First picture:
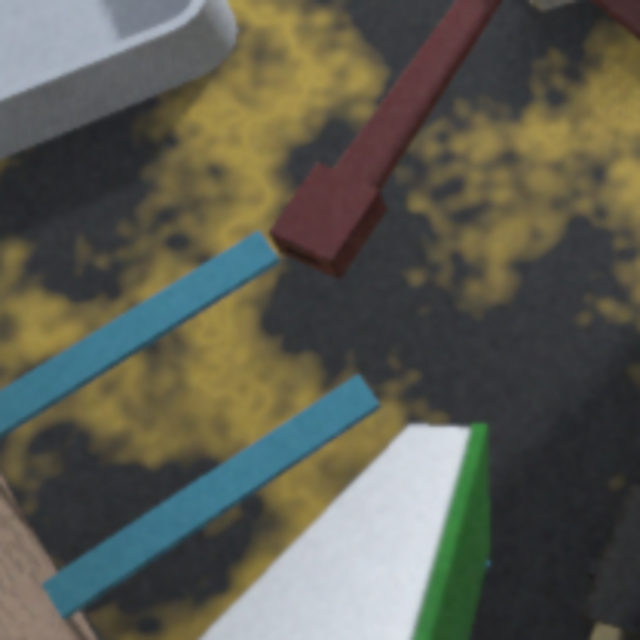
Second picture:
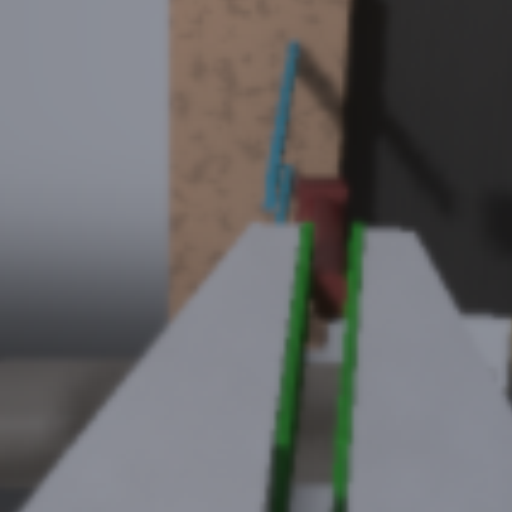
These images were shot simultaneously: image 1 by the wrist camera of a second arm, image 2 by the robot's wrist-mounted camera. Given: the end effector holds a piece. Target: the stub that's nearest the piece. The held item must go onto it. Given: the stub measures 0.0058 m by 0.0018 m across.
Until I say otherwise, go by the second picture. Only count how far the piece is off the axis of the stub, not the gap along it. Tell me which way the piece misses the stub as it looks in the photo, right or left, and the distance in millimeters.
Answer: Right, 8 millimeters

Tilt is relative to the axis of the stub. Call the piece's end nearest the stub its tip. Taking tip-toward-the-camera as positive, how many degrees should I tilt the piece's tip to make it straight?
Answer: 27.9 degrees

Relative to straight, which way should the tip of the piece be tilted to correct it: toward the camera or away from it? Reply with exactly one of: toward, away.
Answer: toward
